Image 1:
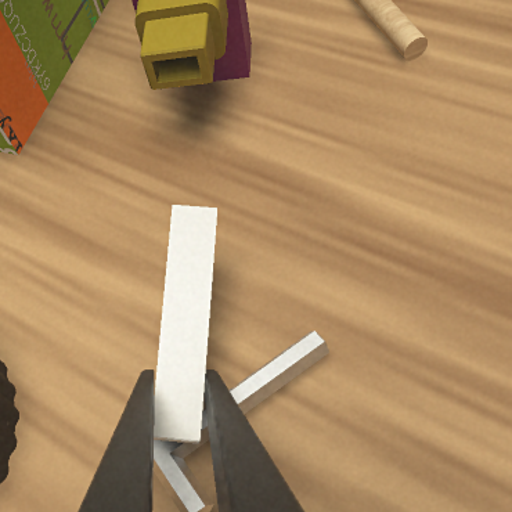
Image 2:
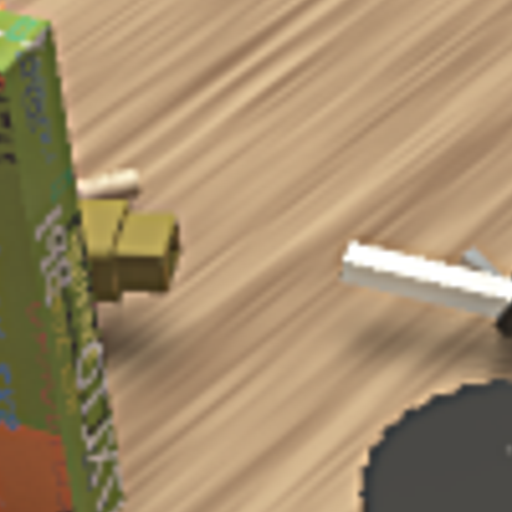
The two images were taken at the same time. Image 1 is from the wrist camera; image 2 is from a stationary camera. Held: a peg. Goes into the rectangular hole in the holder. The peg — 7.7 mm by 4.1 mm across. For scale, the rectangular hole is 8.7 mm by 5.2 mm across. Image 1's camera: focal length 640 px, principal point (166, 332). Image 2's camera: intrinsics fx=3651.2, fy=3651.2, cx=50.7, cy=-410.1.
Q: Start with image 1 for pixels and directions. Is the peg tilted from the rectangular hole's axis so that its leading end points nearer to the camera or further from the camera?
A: Nearer
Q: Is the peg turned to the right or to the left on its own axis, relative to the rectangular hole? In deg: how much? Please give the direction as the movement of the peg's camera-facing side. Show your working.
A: Across its leading end, its midline runs from (172, 209) to (216, 212)
Matched to the rectangular hole, that would run from (173, 211) to (216, 210)
So it's rolled about 14° to the right
Answer: 14° right
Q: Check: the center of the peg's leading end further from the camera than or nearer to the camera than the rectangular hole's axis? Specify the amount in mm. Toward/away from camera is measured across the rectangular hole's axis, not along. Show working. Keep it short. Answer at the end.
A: Image 1: leading end at (194, 210), rectangular hole at (176, 69)
Image 2: leading end at (345, 261), rectangular hole at (172, 253)
Let g be the gap along the axis, d the offset away from image 1's camera, and s the offset to the right in image 1
s ≈ 5.8 mm
In image 1 it looks 21.9 mm out along the axis: 0.67 g + 0.74 d - 0.02 s = 21.9
In image 2 it looks 30.7 mm out along the axis: 0.97 g + 0.08 d + 0.21 s = 30.7
Solving: g = 30.2 mm, d = 2.4 mm
Answer: 2.4 mm further
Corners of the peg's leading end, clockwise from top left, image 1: (172, 203), (217, 207), (216, 217), (172, 214)
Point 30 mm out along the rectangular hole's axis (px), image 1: (161, 197)
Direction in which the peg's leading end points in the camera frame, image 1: [0.09, -0.97, 0.24]
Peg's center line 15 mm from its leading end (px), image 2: (428, 281)
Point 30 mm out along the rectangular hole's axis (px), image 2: (338, 259)
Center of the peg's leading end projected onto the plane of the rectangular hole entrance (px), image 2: (180, 255)
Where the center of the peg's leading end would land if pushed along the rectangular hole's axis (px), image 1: (206, 84)
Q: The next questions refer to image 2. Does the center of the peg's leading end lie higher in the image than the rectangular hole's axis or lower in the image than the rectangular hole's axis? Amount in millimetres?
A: 0.3 mm lower
